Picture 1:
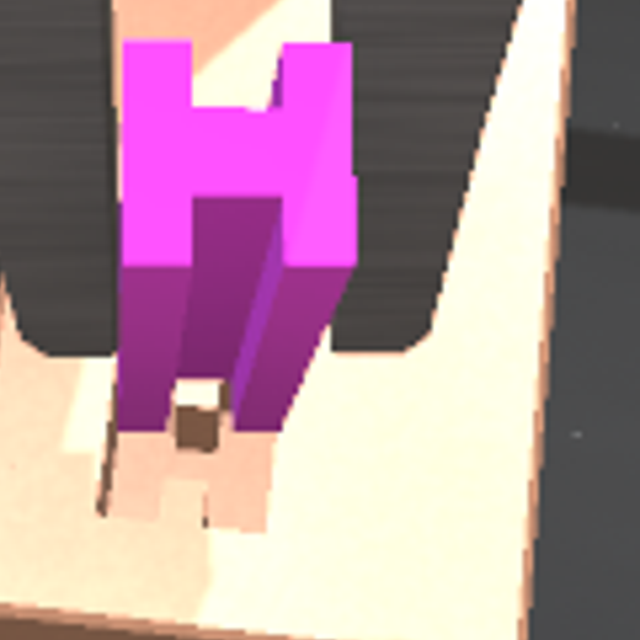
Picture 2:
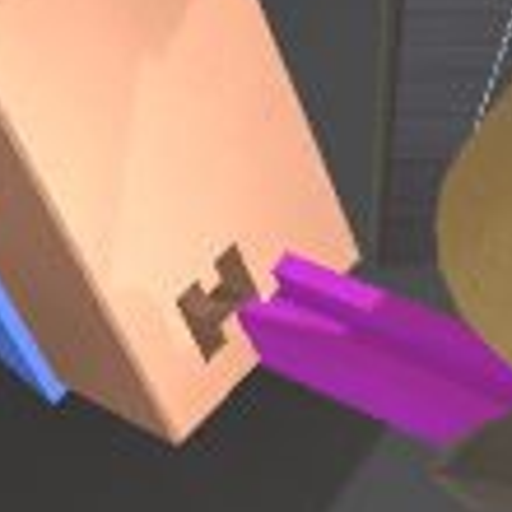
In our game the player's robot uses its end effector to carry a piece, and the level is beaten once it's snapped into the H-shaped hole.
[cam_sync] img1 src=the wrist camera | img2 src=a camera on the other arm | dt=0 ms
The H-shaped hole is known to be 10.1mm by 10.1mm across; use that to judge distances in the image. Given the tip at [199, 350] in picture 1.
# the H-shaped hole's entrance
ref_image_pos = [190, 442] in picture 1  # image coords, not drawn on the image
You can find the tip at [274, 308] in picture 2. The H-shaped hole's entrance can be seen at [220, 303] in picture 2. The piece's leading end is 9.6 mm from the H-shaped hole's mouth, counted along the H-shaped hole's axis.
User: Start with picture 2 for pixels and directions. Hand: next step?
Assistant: Tilt the piece's tail end 7° closer to the camera, pivoting on its tip. Roll it 7° clockwise, as seen from its tail end. Move the piece 1.7 mm down in the image and 2.2 mm farther from the camera. Then push it straight in.
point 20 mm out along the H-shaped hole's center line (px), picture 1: [187, 339]
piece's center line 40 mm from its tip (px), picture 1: [233, 175]
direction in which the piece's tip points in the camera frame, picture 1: [-0.04, 0.21, 0.98]
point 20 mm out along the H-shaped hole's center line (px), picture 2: [351, 357]
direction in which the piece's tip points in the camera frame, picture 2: [-0.72, -0.29, 0.63]
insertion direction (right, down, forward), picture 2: [-0.64, -0.24, 0.73]
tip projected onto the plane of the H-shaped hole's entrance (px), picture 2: [213, 284]
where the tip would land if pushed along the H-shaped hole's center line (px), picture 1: [200, 398]

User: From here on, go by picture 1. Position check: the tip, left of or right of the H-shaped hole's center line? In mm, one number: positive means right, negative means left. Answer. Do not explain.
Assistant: +0.6
